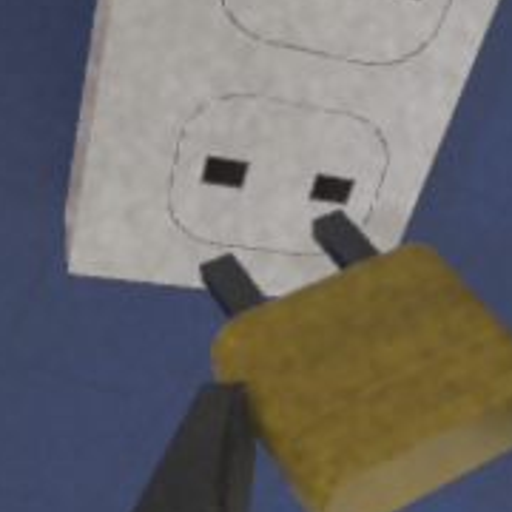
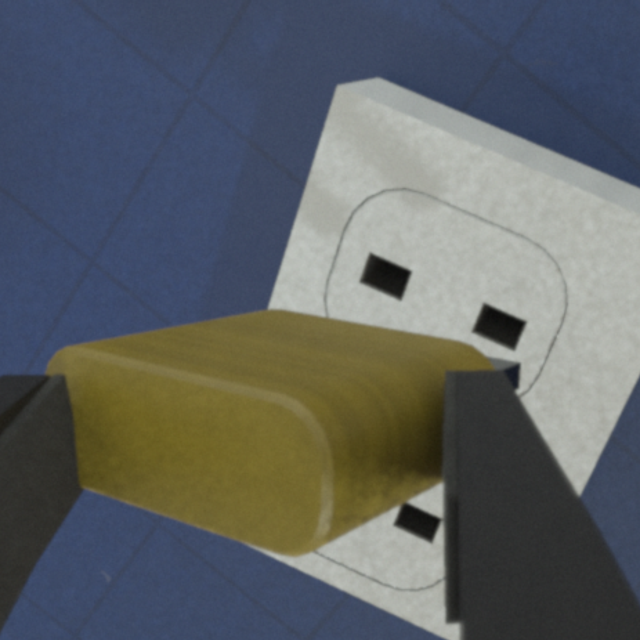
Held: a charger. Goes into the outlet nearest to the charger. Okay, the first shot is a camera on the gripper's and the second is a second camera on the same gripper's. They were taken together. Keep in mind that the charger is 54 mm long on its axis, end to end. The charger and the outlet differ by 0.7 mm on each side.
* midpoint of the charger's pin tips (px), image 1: (271, 242)
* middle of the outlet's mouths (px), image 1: (279, 181)
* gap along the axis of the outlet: 22.5 mm
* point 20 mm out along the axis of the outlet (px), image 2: (410, 337)
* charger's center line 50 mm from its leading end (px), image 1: (430, 440)
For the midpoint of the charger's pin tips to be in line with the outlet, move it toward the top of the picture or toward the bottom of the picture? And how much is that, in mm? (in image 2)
up, 2.4 mm
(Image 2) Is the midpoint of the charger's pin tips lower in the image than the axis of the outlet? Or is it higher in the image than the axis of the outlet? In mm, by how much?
lower, 2.4 mm
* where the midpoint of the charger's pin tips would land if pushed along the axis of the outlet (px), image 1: (251, 175)
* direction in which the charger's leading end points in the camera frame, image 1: [-0.53, -0.67, 0.52]
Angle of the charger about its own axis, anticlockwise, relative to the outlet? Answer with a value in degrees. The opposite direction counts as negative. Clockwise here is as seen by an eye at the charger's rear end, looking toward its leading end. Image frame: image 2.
21
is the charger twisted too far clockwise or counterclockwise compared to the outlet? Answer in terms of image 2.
counterclockwise
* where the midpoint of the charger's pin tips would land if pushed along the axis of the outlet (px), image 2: (471, 316)
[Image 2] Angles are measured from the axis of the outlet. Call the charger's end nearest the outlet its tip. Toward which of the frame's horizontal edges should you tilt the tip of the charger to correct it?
Toward the top edge
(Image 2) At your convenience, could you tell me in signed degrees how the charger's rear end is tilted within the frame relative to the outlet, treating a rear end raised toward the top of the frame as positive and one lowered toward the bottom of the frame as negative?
+7°
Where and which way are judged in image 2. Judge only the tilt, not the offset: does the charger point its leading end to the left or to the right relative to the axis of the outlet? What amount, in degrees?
right, 18 degrees
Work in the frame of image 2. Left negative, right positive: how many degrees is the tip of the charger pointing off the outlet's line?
18°
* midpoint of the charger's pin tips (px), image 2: (440, 359)
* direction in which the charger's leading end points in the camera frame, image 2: [0.50, -0.15, 0.85]
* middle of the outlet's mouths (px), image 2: (442, 301)
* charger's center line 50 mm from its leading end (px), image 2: (194, 438)
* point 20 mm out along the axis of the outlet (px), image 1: (299, 239)
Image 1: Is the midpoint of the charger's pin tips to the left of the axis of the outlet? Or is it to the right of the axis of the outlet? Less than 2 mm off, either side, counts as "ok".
left
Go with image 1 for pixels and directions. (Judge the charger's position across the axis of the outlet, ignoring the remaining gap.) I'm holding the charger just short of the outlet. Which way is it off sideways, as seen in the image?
Left.
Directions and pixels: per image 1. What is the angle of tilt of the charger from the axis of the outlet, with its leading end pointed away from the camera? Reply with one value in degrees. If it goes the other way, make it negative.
-10
